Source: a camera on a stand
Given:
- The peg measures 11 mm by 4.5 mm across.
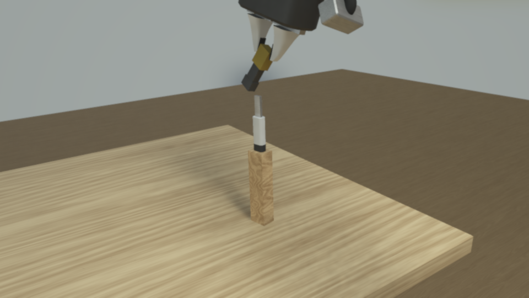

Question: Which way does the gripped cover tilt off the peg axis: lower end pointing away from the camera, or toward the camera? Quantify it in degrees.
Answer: 19° away

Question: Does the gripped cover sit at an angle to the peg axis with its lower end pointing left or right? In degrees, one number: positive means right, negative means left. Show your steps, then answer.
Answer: Lower end at [247, 86]
50 mm back along its center line: [264, 57]
If it were straight, that would be at [246, 50]
The difference has a component of 17.6 px right
At about 0.74 px/mm, that's 17.6 / 0.74 = 23.8 mm
Its back end leans asin(23.8 / 50) = 28° that way, so its lower end points left
Answer: -28

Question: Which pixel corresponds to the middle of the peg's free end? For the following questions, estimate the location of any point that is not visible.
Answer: [257, 95]

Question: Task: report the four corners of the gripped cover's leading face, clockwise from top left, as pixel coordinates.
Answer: [240, 82], [247, 82], [254, 91], [247, 91]

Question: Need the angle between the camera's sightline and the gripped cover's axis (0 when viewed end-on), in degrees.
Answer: 63

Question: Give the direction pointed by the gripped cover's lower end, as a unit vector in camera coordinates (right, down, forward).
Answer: [-0.46, 0.71, 0.54]

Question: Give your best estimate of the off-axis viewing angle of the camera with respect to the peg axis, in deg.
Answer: 77

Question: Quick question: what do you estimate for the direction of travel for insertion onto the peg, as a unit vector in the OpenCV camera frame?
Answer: [0.03, 0.94, 0.34]

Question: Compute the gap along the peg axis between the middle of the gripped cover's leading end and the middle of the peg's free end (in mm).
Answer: 13.0
